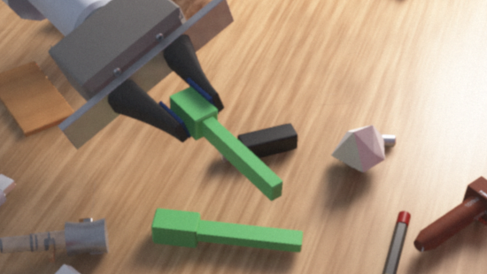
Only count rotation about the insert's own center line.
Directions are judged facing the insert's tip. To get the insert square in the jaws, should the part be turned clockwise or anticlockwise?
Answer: Anticlockwise

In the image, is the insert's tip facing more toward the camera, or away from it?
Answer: Toward

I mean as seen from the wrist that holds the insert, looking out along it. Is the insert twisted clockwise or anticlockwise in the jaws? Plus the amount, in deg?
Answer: 20° anticlockwise

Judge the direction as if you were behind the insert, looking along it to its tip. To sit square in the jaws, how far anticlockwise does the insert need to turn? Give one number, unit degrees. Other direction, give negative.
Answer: -20
